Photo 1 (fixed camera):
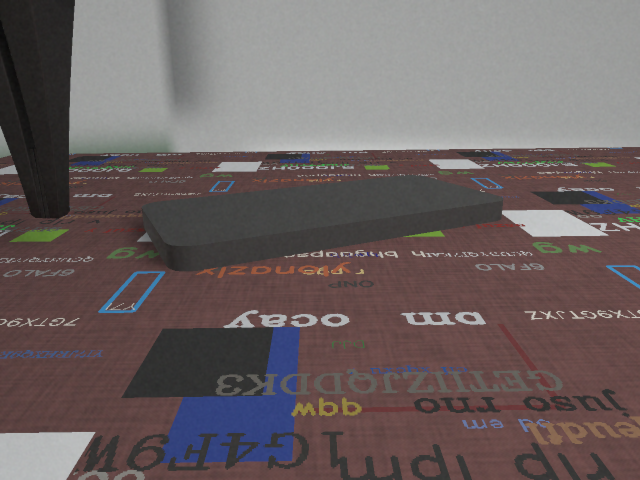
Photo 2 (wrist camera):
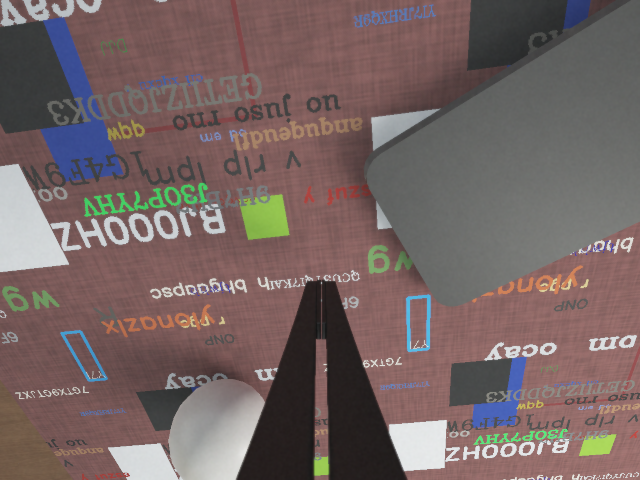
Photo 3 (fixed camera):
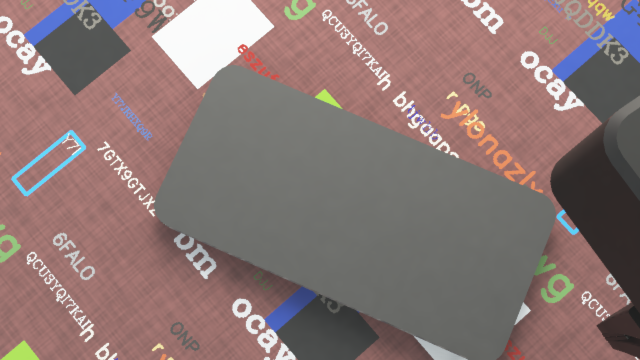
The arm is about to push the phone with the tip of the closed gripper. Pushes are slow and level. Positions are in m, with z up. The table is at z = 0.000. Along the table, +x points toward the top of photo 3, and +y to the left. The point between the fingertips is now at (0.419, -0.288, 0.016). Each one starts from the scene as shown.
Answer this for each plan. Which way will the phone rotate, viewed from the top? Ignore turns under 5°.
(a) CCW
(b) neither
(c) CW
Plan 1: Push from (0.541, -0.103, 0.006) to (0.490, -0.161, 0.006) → b
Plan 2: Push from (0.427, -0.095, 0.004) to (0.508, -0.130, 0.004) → c
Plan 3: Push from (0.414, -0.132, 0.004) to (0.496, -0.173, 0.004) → c
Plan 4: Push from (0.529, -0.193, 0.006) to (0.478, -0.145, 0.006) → a
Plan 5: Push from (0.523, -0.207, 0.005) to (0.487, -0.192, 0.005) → b
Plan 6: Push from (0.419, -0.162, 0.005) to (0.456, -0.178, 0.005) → b
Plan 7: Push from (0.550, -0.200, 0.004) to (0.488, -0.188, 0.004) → b
